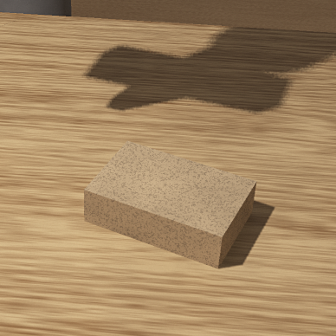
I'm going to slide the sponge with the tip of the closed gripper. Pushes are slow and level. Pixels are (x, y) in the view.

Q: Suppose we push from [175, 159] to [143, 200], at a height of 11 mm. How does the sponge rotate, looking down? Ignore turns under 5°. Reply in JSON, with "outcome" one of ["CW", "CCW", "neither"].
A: {"outcome": "CCW"}
